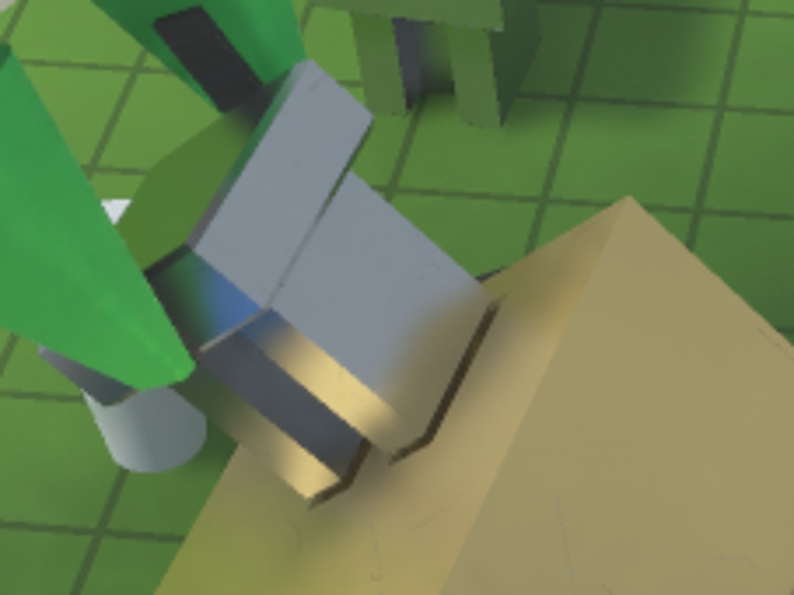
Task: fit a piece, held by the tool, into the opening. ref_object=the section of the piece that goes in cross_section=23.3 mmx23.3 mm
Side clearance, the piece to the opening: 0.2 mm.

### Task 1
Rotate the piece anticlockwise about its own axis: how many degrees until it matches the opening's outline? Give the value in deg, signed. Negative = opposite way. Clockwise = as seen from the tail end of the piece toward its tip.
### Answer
0.0
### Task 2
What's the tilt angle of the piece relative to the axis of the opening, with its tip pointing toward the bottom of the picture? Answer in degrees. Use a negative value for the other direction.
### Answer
0.0
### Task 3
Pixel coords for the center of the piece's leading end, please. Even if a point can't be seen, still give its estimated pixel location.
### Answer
(405, 400)
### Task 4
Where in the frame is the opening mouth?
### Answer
(407, 401)
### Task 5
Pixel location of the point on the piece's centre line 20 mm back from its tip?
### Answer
(280, 295)
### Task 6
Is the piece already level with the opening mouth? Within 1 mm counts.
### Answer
Yes
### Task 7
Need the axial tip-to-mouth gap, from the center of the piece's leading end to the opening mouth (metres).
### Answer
0.0002
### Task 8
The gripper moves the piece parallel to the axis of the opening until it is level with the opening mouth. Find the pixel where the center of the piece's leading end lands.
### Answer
(406, 402)
